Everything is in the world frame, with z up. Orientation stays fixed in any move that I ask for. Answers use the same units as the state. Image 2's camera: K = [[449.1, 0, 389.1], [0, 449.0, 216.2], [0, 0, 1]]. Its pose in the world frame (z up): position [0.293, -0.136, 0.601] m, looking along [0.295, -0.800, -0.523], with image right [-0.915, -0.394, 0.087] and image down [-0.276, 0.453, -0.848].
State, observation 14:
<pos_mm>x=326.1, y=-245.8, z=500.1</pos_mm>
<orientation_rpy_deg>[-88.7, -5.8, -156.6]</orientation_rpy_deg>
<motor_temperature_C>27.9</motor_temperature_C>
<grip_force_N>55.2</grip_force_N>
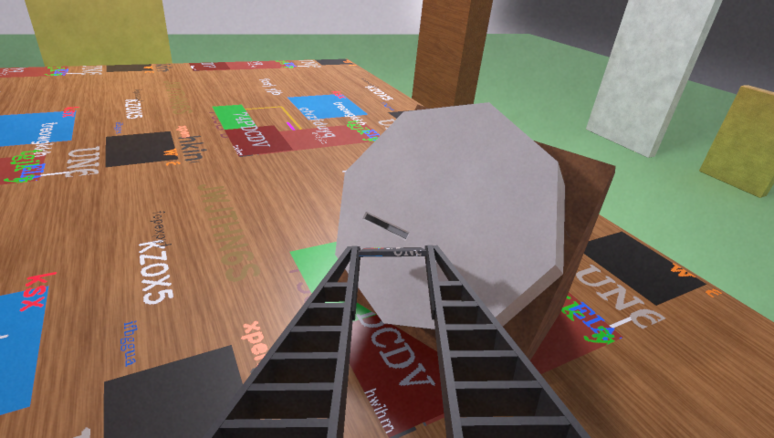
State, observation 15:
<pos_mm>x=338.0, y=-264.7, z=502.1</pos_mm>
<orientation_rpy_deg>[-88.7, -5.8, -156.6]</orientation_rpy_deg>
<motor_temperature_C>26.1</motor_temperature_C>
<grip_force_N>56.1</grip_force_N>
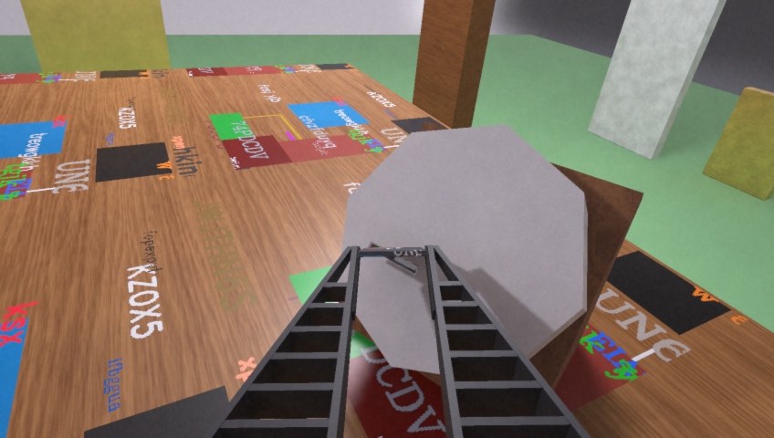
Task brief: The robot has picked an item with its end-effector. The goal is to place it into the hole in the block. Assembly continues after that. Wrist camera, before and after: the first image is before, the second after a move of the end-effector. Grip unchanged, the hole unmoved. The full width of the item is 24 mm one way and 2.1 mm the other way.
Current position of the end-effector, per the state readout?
x=338.0, y=-264.7, z=502.1
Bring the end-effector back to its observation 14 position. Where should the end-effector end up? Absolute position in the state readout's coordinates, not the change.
x=326.1, y=-245.8, z=500.1
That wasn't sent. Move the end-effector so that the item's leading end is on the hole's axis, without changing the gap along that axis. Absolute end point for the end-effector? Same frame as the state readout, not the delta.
x=339.5, y=-263.0, z=499.5
